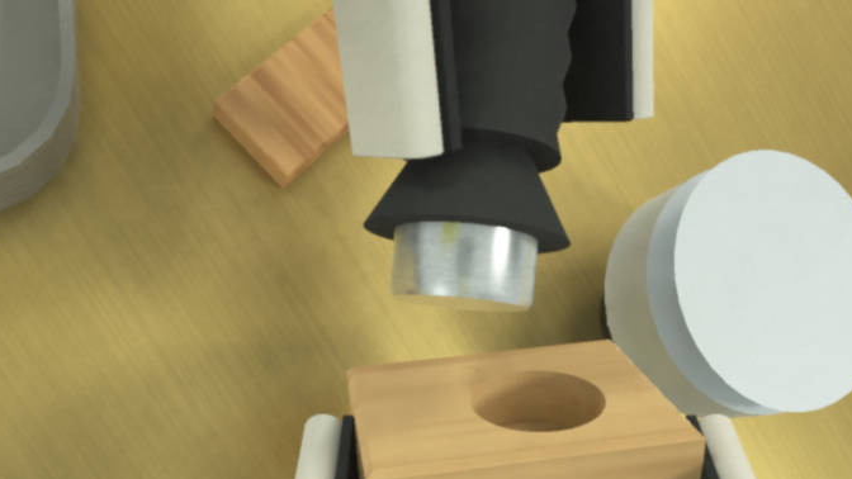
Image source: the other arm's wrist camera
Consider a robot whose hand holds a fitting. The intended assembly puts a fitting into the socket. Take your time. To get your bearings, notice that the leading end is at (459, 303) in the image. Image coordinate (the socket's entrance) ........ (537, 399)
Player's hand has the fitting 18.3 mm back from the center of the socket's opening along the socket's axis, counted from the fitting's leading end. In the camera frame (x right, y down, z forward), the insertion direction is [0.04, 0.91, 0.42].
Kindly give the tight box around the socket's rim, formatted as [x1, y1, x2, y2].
[470, 370, 605, 432]

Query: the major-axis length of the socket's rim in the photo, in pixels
136 px

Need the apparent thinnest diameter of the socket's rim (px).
61 px

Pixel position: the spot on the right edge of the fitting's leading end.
(528, 309)

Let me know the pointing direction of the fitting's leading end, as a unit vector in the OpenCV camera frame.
[-0.10, 1.00, -0.01]

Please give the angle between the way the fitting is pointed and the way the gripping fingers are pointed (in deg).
24°

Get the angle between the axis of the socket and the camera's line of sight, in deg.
63°

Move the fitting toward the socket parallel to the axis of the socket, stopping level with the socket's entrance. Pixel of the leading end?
(463, 409)

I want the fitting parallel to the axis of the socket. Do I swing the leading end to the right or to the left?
right

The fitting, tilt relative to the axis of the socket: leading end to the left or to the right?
left

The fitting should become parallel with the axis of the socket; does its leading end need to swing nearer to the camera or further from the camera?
further

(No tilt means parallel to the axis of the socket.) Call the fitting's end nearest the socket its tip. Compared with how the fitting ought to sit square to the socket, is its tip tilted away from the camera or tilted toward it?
Toward it

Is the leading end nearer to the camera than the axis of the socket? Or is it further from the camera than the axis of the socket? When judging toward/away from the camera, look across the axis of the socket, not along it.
nearer
